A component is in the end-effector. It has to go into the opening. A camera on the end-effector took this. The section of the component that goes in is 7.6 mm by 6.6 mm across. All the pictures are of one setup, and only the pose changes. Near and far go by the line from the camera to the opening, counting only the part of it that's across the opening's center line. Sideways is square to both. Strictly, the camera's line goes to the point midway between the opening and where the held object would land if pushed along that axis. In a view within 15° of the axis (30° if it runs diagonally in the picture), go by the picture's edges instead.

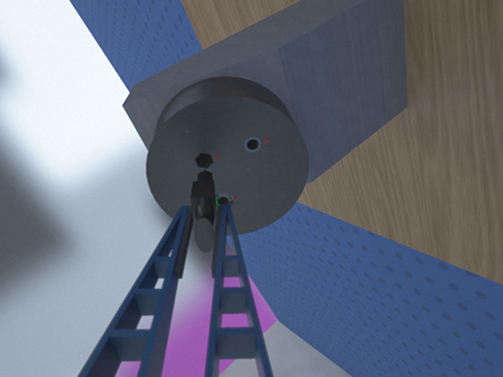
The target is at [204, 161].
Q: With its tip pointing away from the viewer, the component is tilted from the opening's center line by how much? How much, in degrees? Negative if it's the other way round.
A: 0

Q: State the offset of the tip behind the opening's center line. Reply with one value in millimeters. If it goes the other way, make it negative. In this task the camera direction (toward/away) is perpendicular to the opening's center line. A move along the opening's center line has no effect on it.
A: 1.5

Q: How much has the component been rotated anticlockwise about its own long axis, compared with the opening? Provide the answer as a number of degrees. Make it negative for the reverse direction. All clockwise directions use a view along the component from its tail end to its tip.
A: -17

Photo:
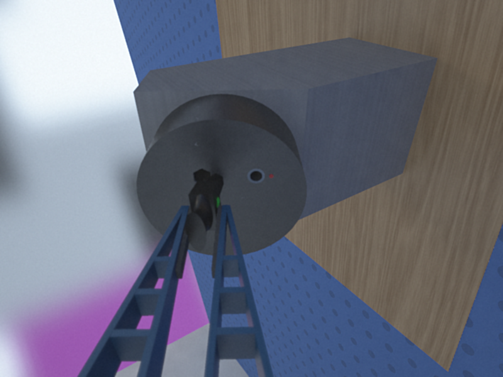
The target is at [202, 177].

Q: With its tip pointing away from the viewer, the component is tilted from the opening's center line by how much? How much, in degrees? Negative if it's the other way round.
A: 5

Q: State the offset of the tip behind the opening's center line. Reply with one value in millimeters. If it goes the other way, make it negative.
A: 0.0

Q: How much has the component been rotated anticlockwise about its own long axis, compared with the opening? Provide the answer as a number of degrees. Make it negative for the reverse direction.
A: 4

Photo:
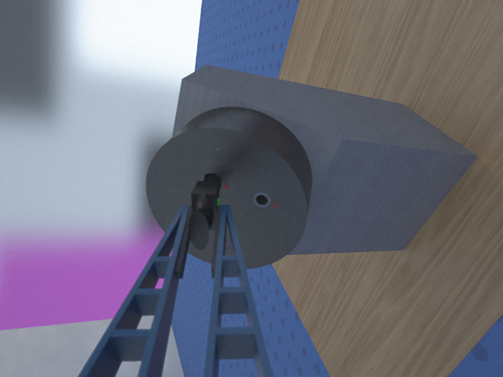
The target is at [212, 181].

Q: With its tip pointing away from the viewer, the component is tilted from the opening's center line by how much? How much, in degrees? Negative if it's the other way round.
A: 9

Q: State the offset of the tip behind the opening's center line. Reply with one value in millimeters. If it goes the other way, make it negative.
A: -1.1

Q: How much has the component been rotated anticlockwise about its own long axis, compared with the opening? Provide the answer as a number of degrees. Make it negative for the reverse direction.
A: 17

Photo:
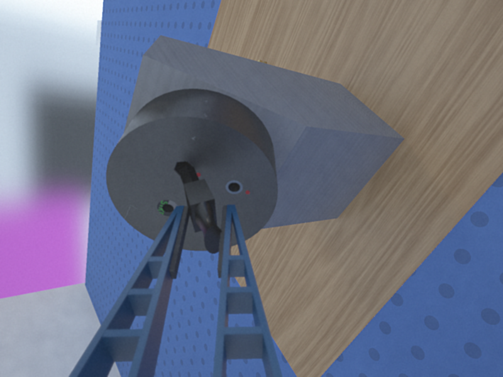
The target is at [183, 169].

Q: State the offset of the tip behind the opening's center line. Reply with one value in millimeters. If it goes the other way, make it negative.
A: -1.2

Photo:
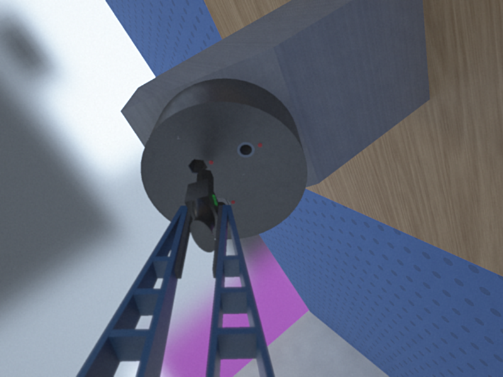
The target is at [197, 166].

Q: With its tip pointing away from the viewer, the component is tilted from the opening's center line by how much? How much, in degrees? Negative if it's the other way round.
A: 2

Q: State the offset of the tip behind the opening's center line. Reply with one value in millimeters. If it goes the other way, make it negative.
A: -1.5

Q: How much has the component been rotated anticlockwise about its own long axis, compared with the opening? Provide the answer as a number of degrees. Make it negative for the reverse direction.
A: -6

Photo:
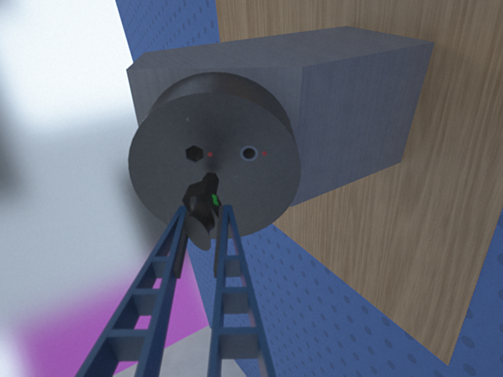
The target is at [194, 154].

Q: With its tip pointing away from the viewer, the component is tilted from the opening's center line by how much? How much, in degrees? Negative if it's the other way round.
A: 3

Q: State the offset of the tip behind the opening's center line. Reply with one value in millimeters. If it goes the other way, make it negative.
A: 8.0

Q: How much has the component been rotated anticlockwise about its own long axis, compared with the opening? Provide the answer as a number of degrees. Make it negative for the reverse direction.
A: 21

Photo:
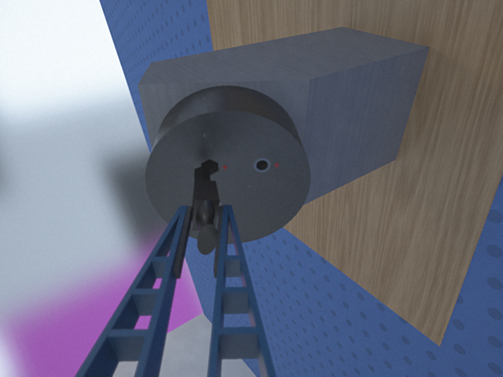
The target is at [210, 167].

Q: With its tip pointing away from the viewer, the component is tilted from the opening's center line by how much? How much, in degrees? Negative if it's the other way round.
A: -3

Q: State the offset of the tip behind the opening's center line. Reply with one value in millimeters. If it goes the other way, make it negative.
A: -1.7

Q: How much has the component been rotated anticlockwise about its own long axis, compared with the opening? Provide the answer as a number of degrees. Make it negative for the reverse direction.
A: -10

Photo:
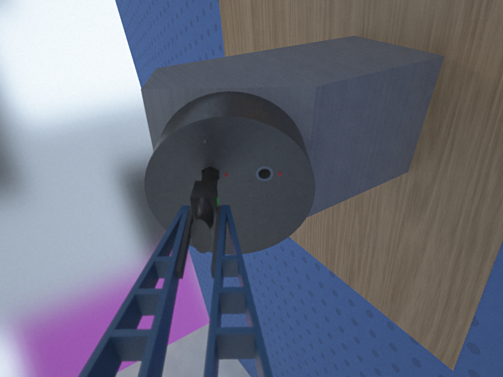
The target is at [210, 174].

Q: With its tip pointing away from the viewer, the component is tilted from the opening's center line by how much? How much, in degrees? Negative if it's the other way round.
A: 0

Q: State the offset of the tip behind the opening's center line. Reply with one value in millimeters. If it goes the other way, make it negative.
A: 0.0

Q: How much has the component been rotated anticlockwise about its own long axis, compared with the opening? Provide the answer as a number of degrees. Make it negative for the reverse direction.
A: 0
